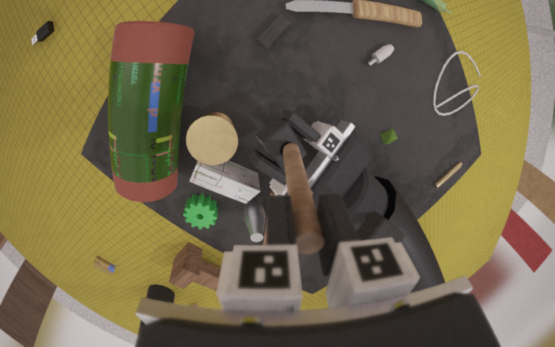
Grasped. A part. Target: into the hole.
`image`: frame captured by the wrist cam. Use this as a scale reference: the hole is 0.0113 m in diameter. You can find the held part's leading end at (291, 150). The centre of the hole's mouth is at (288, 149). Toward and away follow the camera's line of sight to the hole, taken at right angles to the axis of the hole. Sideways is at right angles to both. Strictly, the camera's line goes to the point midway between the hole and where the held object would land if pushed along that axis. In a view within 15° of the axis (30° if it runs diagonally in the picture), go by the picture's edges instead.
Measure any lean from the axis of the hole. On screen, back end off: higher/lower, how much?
Lower, 15°
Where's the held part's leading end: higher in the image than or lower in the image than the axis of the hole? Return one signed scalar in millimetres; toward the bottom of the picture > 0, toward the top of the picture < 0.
-1
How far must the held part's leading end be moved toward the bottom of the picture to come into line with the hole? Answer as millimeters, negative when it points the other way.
1
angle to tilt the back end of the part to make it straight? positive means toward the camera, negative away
-13°
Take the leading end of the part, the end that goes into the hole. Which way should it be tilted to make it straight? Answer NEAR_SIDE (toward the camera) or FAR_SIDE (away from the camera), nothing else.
NEAR_SIDE
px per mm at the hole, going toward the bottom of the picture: 1.4
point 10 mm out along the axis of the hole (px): (294, 154)
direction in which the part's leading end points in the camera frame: [-0.02, -0.48, 0.88]
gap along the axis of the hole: 5 mm
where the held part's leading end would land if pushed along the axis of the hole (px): (288, 148)
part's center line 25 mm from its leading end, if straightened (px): (308, 164)
